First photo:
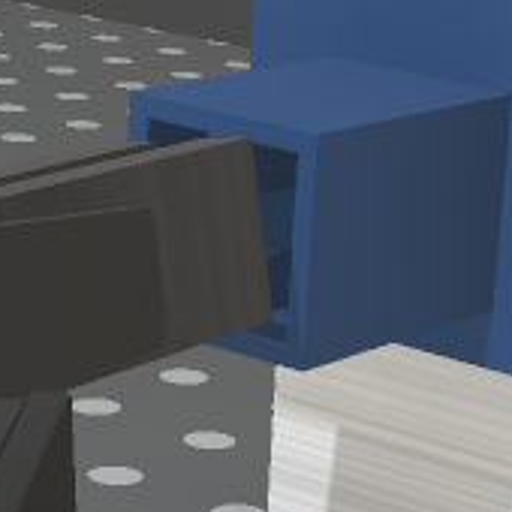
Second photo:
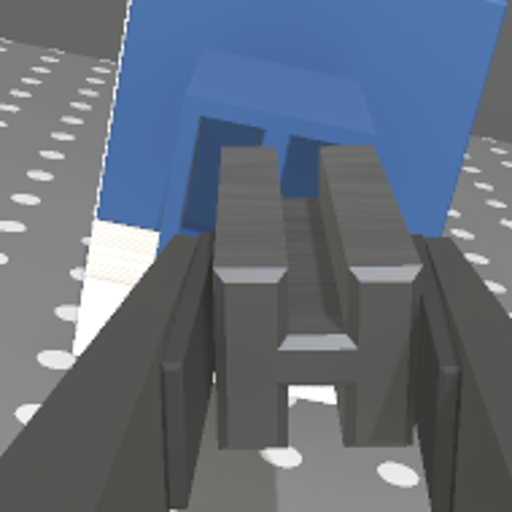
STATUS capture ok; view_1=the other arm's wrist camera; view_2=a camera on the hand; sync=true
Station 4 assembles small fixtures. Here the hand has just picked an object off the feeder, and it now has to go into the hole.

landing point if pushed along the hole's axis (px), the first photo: [247, 216]
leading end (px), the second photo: [297, 215]
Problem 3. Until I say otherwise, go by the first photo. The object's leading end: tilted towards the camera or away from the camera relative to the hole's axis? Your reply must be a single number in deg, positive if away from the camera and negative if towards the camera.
+2
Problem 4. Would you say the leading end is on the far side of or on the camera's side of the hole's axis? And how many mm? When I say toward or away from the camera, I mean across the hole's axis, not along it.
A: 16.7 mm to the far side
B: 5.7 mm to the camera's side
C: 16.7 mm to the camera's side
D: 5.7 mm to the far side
B
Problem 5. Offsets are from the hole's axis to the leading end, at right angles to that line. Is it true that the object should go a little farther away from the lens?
Yes
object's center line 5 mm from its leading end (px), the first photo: [170, 236]
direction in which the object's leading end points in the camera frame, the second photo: [-0.04, -0.38, 0.92]
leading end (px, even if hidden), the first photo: [196, 228]
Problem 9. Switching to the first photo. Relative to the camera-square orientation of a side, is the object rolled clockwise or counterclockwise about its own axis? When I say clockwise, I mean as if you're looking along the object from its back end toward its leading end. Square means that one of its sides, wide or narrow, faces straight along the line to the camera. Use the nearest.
clockwise
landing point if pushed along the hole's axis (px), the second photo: [296, 195]
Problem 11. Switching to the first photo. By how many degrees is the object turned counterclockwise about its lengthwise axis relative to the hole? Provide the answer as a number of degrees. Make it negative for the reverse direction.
+12
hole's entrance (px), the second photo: [261, 206]
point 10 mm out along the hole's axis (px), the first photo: [163, 243]
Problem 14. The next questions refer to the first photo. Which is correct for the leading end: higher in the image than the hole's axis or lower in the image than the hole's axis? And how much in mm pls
higher, 0.7 mm
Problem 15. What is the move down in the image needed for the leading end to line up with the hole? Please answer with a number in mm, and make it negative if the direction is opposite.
+0.7
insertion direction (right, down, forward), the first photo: [0.59, -0.23, 0.78]
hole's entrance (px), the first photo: [215, 230]
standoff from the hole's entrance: 9.8 mm
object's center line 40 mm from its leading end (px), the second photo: [313, 331]
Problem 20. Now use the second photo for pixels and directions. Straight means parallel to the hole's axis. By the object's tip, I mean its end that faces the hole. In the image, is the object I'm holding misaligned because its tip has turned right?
No
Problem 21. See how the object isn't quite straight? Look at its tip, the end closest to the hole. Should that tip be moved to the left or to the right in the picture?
Right
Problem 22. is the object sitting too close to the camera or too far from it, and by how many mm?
too close to the camera, 1.8 mm
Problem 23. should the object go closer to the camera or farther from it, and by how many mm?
farther from the camera, 1.8 mm
